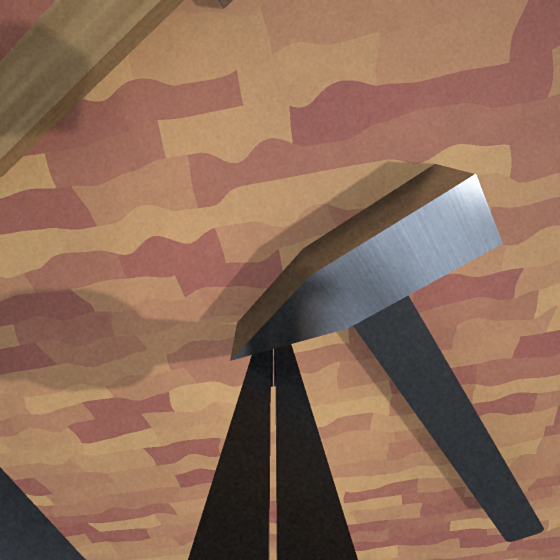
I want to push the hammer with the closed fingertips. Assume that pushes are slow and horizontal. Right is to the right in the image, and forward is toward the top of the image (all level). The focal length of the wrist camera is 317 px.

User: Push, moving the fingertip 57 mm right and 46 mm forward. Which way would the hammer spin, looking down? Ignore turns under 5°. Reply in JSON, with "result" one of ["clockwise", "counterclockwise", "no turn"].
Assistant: {"result": "no turn"}
